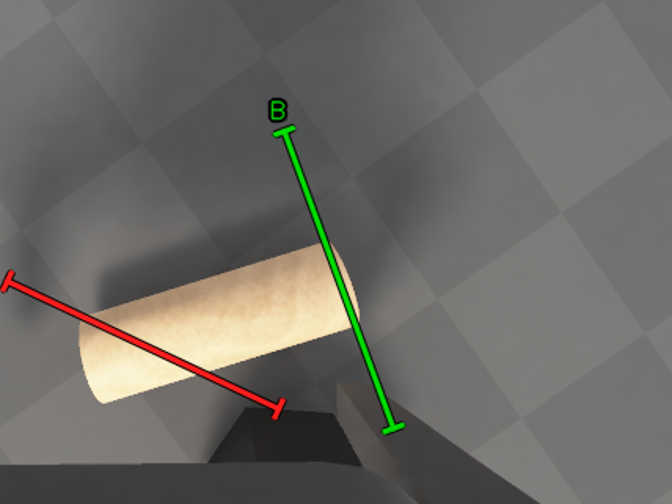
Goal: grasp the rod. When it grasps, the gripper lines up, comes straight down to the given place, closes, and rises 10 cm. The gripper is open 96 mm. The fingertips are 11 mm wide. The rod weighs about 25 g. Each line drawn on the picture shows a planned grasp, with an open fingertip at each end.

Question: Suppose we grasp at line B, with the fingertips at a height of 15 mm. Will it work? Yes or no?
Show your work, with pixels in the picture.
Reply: Open fingertips: (284, 131) and (393, 428)
Way in: clear.
The fingers overlap it by 11 mm from their tips.
Width at the pads: 25 mm
Once gripped, the pads press on it about 5° from head-on.
Weight: about 25 g
Center of mass: (217, 320), 38 mm horizontally from the middle of where it's gripped
The pads can hold that.
Answer: Yes
